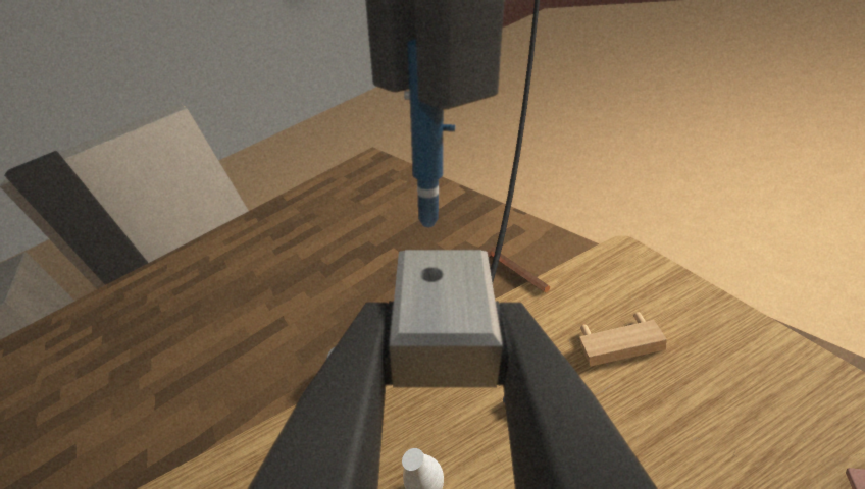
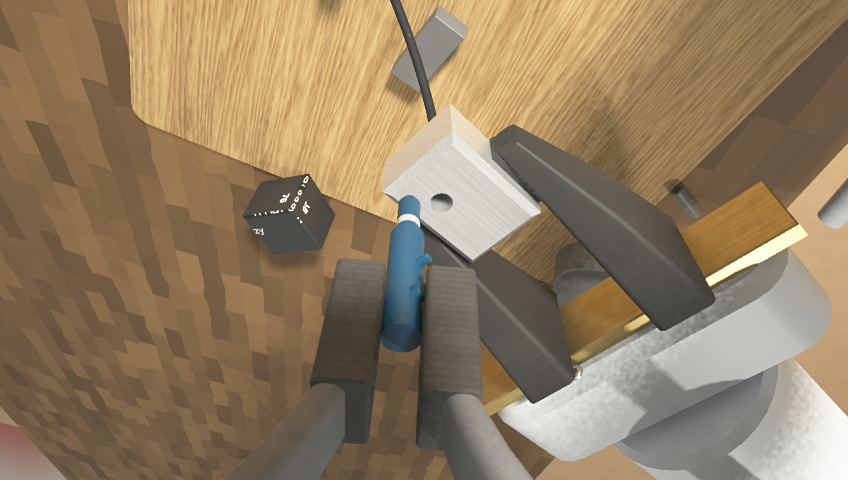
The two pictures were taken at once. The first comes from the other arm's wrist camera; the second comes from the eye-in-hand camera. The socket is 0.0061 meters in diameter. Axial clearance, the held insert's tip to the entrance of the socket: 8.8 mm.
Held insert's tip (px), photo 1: (428, 224)
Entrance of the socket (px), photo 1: (431, 274)
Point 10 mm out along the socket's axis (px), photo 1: (431, 243)
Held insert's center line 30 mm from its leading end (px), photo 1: (426, 113)
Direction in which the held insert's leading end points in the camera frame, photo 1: [0.01, 0.82, 0.57]
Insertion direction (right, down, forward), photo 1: [0.00, 0.80, 0.59]
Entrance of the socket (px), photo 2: (441, 202)
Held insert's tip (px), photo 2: (409, 200)
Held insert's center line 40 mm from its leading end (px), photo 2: (402, 318)
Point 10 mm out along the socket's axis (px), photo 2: (442, 225)
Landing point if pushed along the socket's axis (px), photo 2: (410, 180)
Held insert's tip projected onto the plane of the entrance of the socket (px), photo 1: (428, 250)
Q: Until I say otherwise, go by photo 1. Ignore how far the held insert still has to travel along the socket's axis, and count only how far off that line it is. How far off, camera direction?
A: 10.5 mm too far from the camera.
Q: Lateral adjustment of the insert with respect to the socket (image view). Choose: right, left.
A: Right
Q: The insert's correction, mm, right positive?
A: 0.8 mm
